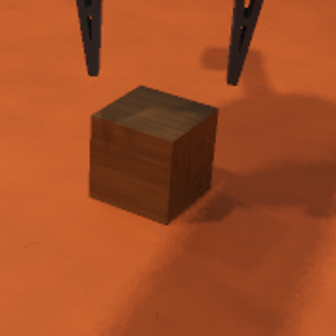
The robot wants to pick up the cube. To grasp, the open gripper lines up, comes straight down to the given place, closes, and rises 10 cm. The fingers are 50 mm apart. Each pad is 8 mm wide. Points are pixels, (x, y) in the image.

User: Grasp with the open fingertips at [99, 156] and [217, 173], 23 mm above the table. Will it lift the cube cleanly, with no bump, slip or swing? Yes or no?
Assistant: No
